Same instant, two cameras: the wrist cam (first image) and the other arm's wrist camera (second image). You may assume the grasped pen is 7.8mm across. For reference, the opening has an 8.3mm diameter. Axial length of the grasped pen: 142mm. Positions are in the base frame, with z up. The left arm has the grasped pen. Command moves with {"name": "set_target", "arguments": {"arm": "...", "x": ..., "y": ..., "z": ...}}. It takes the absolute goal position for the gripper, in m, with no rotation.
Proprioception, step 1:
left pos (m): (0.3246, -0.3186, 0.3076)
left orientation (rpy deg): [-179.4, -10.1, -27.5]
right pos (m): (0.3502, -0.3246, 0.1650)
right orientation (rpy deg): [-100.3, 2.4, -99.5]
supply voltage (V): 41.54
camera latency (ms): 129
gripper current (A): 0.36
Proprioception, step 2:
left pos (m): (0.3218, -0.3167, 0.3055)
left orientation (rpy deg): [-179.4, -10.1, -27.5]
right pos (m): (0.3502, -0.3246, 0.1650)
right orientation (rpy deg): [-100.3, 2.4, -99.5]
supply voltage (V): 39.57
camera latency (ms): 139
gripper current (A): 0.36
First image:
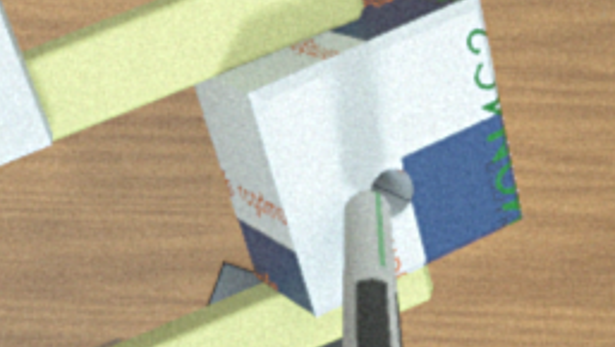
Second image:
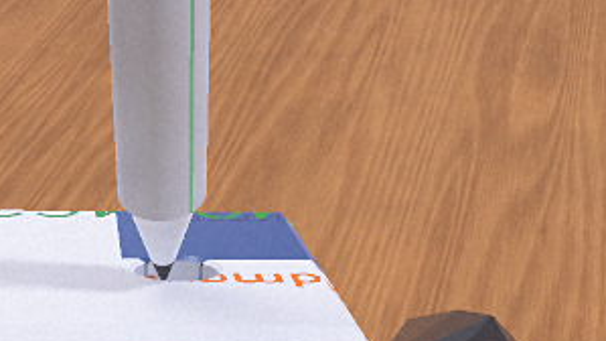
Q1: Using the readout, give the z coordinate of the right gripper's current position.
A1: 0.1650
